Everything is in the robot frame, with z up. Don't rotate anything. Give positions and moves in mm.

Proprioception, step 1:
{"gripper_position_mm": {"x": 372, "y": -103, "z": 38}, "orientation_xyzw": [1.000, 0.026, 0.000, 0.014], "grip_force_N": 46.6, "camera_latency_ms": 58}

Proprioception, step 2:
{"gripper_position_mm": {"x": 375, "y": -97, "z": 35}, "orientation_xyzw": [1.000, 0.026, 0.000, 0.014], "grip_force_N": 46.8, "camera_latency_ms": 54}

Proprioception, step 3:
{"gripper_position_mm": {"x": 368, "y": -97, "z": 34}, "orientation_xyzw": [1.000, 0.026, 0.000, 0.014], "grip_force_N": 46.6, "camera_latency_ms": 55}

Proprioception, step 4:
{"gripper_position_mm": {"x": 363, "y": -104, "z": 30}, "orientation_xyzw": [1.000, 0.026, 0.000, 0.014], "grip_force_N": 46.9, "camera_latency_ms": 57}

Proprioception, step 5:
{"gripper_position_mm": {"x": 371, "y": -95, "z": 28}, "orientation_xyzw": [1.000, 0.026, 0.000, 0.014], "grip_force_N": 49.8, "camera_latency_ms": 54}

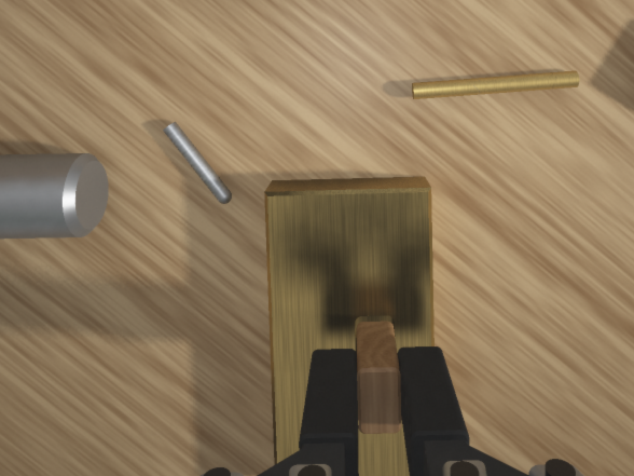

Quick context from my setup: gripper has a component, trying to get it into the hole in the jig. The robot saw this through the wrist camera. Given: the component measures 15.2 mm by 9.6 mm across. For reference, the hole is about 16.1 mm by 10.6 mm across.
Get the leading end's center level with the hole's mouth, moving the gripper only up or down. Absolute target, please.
{"x": 371, "y": -95, "z": 26}
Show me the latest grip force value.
49.8 N
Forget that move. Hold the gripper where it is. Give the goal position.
{"x": 371, "y": -95, "z": 28}
